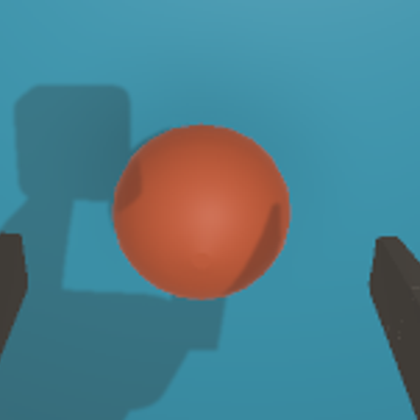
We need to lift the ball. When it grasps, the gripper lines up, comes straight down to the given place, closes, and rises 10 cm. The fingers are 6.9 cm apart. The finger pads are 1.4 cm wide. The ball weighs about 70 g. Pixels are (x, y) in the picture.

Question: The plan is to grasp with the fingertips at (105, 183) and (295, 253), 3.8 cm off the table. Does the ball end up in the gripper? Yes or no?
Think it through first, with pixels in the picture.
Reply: Way in: clear.
The fingers overlap it by 2.3 cm from their tips.
Width at the pads: 5.7 cm
Once gripped, the pads press on it about 10° from head-on.
Weight: about 70 g
Center of mass: (201, 211), 0.1 cm horizontally from the middle of where it's gripped
The pads can hold that.
Answer: Yes
